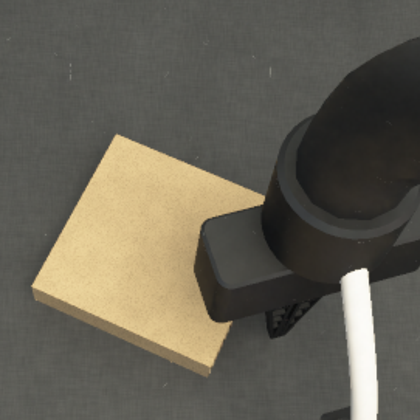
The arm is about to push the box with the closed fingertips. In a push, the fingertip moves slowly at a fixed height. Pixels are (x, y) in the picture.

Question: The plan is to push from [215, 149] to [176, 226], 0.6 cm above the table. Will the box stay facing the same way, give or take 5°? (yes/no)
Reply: yes
